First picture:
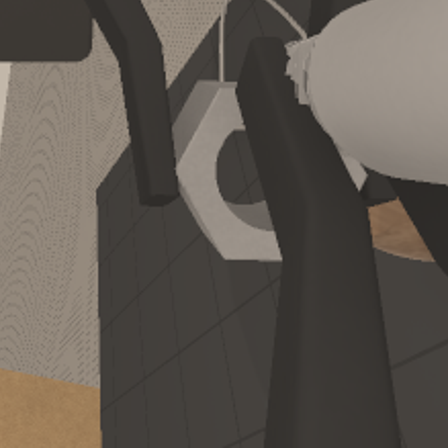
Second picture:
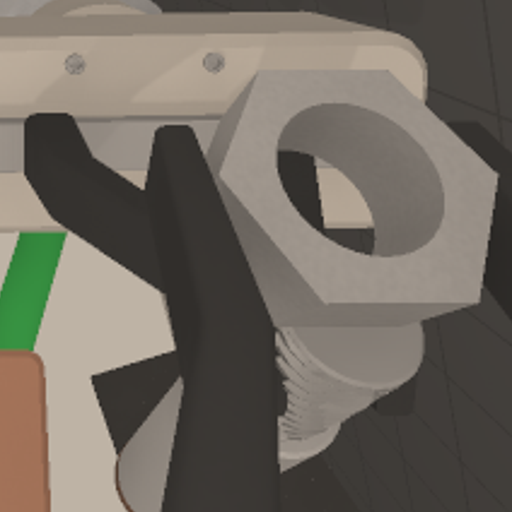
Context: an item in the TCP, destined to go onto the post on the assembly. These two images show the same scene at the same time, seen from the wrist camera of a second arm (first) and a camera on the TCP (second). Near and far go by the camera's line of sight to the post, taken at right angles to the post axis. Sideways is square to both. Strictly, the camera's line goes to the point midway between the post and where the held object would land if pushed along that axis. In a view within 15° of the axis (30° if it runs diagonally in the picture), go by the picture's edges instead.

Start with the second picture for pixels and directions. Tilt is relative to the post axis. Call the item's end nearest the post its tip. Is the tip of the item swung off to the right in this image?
No.

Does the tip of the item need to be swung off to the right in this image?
Yes.

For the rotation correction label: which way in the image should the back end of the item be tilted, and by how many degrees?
Left, 8.3°

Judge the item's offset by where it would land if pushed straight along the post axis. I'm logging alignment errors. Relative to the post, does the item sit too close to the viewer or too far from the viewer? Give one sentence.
It sits too far from the viewer.

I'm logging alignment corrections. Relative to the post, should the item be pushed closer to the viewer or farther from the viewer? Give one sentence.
It should be pushed closer to the viewer.

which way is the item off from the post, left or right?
left

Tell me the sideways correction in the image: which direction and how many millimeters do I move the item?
Right, 10 mm

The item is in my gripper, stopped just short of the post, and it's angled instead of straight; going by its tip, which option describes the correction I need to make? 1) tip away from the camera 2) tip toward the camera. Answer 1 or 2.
2

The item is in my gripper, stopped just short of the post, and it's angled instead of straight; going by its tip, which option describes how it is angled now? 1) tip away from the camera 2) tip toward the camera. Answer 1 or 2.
1

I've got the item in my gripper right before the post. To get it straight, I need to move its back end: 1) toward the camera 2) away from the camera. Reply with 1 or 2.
2
